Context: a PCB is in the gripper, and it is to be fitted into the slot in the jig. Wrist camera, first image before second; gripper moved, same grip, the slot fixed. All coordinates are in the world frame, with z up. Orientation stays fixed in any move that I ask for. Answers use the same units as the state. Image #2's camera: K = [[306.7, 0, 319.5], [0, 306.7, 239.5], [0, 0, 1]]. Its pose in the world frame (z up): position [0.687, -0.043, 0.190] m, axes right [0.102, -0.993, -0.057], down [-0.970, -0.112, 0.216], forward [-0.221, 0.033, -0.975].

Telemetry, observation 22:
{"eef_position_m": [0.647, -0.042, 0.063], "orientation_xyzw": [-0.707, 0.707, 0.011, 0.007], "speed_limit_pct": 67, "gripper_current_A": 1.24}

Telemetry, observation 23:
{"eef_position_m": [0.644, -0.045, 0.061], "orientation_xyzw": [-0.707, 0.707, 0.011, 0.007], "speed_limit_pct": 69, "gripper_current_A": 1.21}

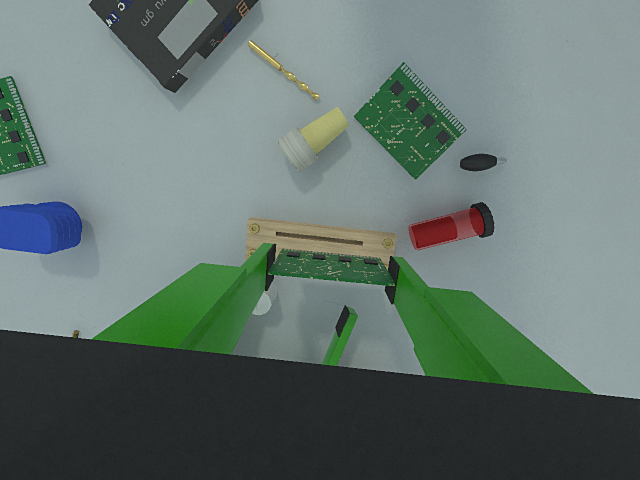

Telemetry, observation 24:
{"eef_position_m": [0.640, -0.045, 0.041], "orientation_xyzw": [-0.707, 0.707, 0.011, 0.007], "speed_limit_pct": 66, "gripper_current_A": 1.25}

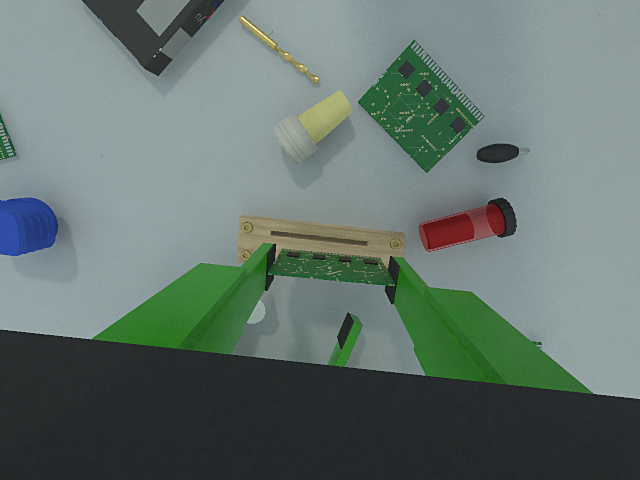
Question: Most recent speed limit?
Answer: 66%
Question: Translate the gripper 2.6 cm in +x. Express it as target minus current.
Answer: [0.026, 0.000, 0.000]
